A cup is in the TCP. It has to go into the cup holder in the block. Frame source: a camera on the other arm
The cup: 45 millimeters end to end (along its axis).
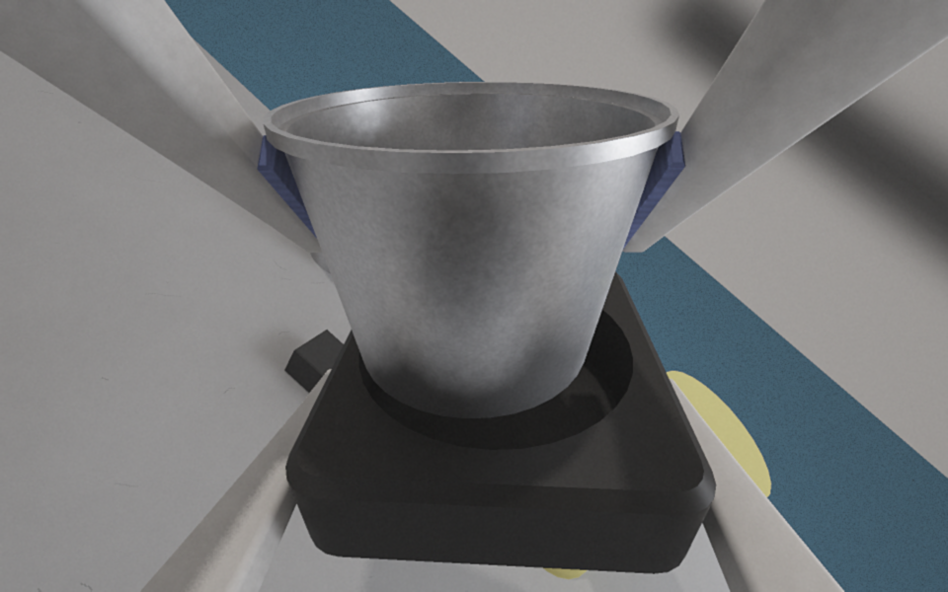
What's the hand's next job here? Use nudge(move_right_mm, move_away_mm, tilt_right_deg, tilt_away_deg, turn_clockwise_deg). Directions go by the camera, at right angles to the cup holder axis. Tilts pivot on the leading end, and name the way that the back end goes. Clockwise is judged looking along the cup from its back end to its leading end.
nudge(4.3, 2.8, 0, 0, 0)
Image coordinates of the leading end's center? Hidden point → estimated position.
[473, 334]
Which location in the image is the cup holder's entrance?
[494, 340]
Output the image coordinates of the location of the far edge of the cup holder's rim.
[491, 275]
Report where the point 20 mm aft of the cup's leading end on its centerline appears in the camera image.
[472, 248]
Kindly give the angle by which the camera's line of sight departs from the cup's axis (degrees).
53
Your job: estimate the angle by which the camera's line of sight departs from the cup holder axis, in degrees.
52
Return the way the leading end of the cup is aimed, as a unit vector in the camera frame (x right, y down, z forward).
[0.01, 0.84, 0.55]
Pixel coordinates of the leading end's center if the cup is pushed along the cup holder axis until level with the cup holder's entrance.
[474, 348]
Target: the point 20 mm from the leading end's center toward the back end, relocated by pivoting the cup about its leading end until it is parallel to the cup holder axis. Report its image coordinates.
[472, 248]
